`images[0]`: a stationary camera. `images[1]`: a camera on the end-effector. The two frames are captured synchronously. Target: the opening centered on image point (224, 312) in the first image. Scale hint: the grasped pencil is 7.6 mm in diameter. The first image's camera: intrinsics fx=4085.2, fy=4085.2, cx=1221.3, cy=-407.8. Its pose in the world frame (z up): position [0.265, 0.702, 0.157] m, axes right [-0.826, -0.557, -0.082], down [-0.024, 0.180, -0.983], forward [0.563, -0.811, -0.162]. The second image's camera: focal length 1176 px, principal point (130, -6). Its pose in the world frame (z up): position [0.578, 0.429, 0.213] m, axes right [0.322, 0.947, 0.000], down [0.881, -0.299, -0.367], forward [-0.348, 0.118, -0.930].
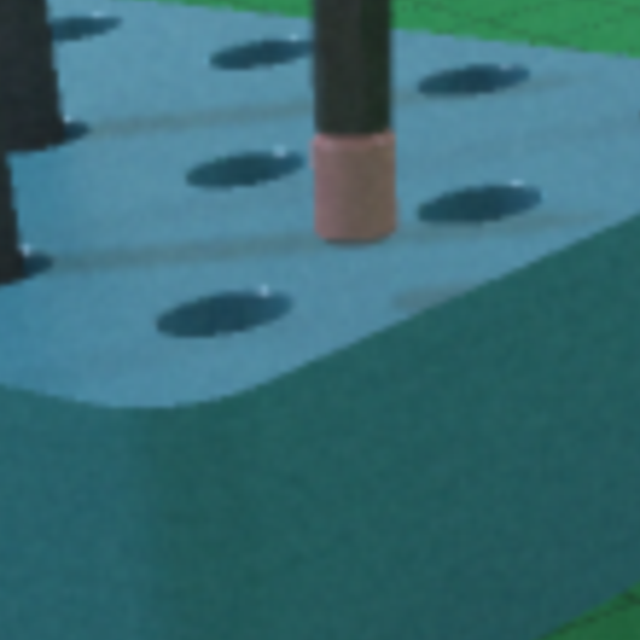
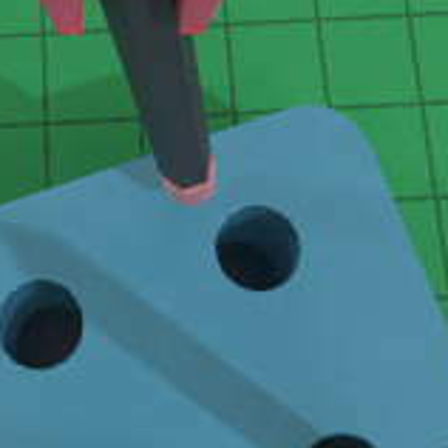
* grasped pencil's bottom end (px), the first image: (356, 239)
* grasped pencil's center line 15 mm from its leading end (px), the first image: (352, 81)
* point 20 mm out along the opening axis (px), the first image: (198, 107)
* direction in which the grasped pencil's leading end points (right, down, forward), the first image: [0.00, 0.99, 0.10]
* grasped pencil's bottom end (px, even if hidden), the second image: (190, 180)
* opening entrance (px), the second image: (258, 247)
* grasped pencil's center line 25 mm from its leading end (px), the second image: (179, 137)
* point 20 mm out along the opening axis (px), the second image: (273, 222)
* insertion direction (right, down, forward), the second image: [0.00, 0.37, 0.93]
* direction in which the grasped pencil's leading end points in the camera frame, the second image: [0.10, 0.36, 0.93]
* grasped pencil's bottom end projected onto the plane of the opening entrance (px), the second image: (188, 190)
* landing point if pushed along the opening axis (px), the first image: (364, 304)
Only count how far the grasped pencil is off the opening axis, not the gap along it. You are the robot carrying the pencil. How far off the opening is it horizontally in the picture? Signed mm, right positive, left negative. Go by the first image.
+12.7 mm
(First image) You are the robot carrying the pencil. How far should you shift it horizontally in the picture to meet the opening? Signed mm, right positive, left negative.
-12.7 mm
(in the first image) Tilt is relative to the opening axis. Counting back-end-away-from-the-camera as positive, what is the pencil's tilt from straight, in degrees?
2 degrees
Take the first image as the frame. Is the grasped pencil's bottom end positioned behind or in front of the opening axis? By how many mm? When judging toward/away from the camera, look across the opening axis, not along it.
4.0 mm in front
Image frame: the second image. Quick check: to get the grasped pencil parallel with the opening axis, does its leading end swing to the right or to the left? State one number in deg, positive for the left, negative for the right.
6
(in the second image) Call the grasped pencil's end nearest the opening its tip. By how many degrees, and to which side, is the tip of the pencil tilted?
6° to the right
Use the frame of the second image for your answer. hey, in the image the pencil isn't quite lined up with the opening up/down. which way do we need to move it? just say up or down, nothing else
down
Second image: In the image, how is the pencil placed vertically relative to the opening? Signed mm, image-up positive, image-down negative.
+8.6 mm
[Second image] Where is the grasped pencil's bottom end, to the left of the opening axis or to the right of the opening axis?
left
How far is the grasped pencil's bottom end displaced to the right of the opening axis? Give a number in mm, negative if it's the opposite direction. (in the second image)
-10.2
